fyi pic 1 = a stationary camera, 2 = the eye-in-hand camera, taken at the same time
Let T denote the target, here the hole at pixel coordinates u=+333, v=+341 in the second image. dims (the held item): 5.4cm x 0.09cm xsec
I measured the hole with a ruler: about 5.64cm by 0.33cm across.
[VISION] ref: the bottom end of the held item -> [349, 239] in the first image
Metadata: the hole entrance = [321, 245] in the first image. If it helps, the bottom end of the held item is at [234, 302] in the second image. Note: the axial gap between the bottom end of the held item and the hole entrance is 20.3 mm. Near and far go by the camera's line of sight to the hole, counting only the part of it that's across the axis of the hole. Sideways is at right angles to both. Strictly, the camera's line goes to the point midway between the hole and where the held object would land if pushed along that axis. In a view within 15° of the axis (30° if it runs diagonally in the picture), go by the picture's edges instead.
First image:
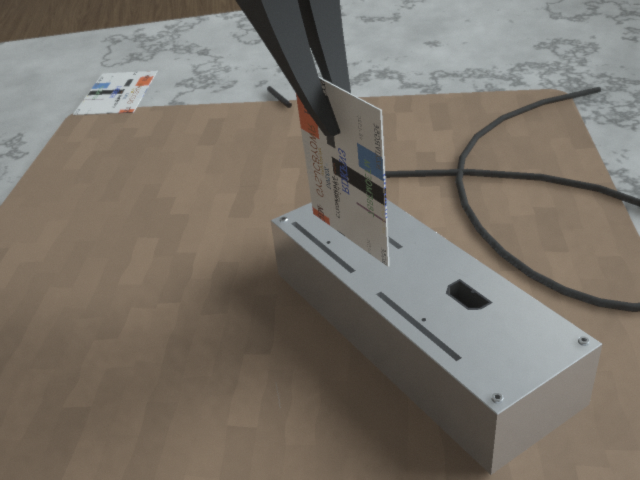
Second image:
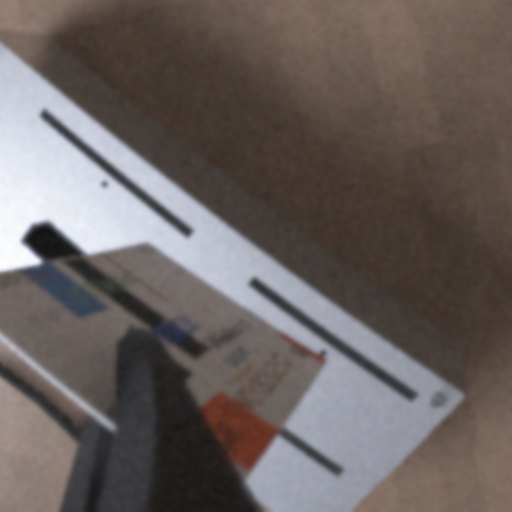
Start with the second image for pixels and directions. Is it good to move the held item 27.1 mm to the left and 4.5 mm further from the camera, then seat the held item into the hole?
No. That move goes the wrong way. Tilt the held item's rear end 4° to the right and 6° further from the camera, pivoting on its tip. Turn it 6° clockwise, as seen from its rear end. Shift the held item 27.1 mm to the right and 4.5 mm further from the camera. Then push it straight in.
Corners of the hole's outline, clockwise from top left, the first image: [290, 223], [295, 221], [355, 270], [350, 273]
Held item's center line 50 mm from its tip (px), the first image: [341, 156]
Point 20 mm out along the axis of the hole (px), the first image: [318, 214]
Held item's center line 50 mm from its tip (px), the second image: [161, 345]
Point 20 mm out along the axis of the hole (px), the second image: [322, 368]
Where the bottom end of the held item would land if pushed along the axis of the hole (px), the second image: [253, 280]
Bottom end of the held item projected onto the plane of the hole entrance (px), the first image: [351, 271]
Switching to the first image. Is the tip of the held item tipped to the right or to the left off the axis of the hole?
Right
